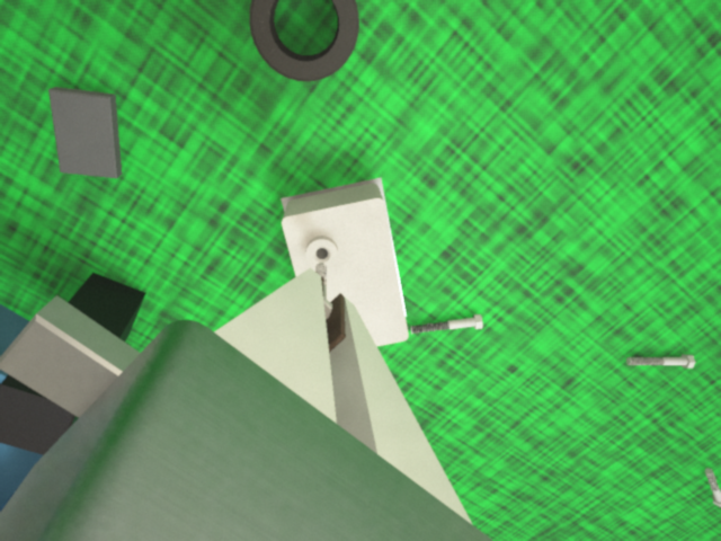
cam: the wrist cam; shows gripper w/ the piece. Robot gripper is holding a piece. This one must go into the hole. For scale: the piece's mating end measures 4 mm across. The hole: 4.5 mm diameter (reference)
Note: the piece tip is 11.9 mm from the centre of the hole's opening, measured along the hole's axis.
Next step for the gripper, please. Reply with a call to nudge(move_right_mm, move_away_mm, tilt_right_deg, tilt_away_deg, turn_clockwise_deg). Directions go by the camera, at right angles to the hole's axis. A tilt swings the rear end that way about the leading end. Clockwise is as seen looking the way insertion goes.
nudge(0.1, -0.1, 0, 0, 0)
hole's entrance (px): (322, 254)
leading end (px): (321, 267)
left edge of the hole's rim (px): (315, 254)
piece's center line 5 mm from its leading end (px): (321, 273)
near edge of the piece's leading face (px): (321, 262)
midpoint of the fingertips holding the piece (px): (321, 296)
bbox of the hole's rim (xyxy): [315, 248, 328, 260]
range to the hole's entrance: 18.3 cm
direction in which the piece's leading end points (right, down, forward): [-0.04, -0.39, 0.92]
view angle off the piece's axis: 23 degrees
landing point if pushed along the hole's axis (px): (321, 254)
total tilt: 0 degrees
